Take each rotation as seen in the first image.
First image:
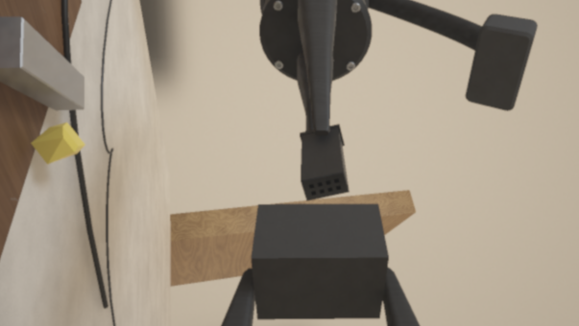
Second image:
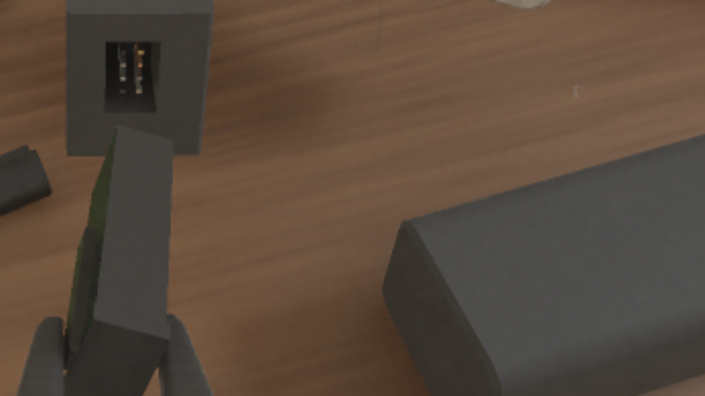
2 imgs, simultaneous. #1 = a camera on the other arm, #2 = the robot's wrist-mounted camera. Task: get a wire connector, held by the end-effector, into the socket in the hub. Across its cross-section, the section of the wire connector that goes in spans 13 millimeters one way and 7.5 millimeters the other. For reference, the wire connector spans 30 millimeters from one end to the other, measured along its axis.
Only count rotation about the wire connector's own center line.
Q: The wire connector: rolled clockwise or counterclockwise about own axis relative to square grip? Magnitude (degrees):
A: 15.7° counterclockwise
